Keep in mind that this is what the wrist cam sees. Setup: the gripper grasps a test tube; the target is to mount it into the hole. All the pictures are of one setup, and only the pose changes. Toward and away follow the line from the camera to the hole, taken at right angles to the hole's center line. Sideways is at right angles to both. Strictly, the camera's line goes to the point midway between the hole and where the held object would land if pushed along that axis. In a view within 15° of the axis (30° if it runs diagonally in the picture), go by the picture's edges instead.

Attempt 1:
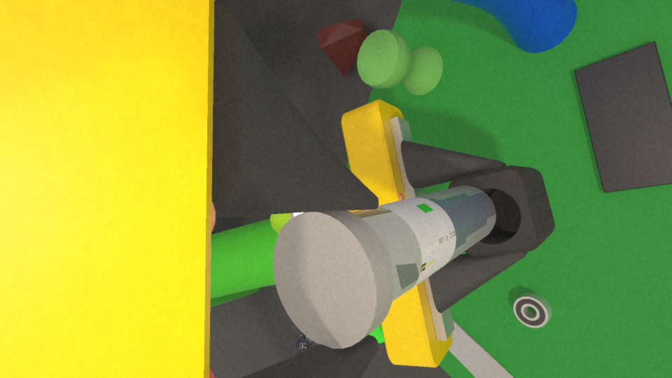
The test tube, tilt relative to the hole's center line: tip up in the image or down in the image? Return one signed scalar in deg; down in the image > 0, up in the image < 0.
-3
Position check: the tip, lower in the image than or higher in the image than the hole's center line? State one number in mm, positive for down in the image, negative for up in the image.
-4.5
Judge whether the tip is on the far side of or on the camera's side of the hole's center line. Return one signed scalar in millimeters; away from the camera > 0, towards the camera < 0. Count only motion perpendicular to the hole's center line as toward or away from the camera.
5.8
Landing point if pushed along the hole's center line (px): (475, 211)

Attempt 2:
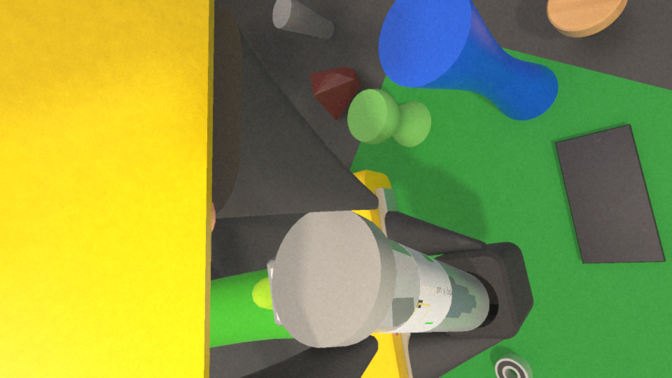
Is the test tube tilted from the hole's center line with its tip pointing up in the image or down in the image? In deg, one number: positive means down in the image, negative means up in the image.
17
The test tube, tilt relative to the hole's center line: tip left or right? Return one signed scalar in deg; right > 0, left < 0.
0
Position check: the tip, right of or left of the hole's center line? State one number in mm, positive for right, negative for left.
-0.1
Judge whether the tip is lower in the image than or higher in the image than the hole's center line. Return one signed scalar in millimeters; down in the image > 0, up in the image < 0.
-2.8
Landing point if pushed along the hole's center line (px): (468, 293)

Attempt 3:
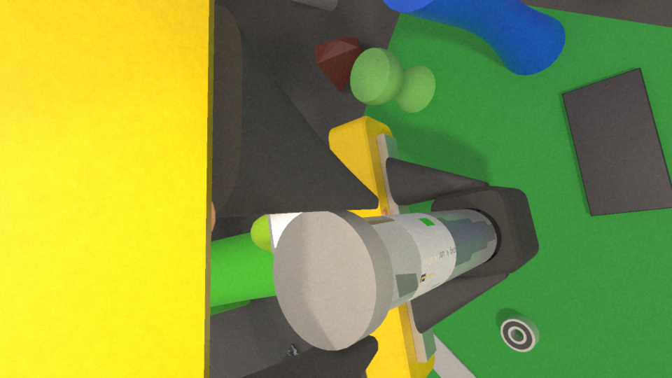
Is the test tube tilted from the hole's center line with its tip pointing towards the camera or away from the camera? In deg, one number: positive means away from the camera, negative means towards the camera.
0
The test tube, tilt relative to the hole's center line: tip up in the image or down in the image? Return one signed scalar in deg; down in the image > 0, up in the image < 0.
0
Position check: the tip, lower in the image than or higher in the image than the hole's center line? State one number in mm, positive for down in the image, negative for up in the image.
0.0
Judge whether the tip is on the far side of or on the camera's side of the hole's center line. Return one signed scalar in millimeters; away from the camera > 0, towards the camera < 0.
0.0
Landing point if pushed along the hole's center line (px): (470, 236)

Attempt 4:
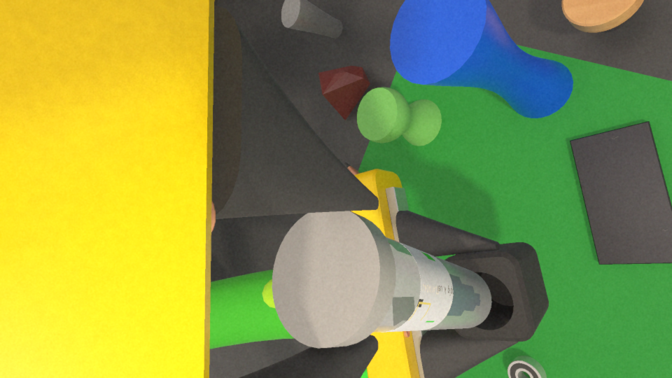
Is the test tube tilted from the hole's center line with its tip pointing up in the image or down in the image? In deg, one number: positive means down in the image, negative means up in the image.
16
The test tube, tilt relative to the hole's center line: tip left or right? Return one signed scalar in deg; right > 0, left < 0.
-1
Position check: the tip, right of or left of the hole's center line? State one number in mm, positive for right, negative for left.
-5.3
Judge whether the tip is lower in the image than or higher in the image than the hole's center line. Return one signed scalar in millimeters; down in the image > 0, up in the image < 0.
-3.8
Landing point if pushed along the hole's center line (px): (471, 291)

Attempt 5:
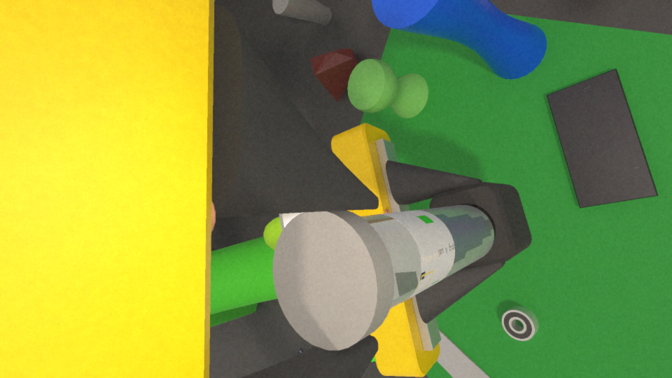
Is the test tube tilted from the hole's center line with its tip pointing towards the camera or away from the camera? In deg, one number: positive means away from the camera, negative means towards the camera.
0
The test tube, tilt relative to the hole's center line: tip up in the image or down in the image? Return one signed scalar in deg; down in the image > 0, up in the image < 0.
-1
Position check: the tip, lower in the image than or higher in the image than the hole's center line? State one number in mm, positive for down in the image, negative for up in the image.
1.2
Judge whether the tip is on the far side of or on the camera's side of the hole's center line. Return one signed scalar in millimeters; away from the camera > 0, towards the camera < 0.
-4.5
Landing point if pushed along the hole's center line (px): (476, 229)

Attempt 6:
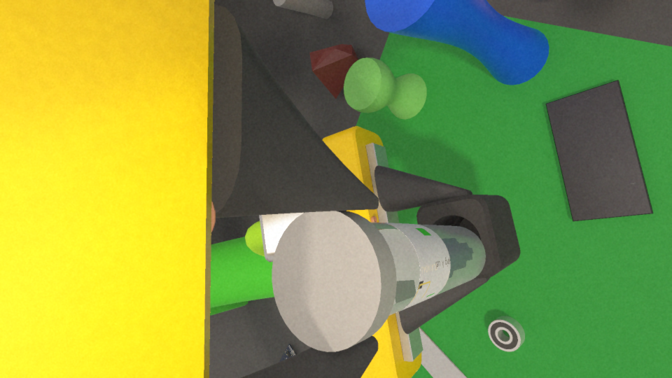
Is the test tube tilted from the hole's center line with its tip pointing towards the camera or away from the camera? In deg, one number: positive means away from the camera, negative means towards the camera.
5
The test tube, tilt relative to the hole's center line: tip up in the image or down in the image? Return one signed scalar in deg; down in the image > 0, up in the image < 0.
3
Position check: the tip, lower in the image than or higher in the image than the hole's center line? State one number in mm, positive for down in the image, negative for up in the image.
6.0
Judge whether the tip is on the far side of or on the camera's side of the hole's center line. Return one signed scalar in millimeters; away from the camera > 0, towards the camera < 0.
-3.2
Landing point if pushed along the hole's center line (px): (463, 251)

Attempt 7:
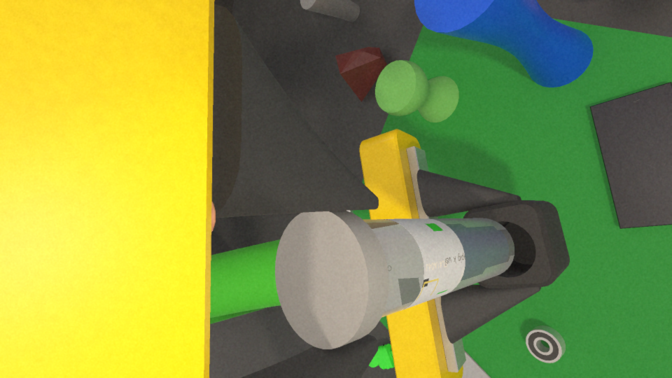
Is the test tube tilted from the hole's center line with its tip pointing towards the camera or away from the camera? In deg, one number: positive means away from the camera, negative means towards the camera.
-2
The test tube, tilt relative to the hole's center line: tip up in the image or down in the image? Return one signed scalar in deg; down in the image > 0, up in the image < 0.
3
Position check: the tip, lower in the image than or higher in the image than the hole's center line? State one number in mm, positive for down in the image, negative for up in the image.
-3.9
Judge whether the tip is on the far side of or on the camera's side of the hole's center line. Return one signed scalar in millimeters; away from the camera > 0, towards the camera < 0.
2.2
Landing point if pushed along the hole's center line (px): (496, 243)

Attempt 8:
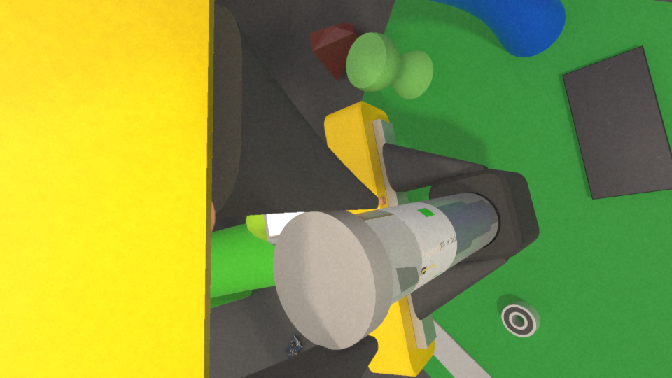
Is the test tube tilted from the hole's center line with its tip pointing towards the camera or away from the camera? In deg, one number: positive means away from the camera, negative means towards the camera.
-1
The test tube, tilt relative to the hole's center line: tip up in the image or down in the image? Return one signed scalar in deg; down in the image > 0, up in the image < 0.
-3
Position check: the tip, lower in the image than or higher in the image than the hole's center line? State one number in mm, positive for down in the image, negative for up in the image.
-0.2
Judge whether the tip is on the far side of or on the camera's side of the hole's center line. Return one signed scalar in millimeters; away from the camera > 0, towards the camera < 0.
-0.3
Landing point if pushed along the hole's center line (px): (470, 220)
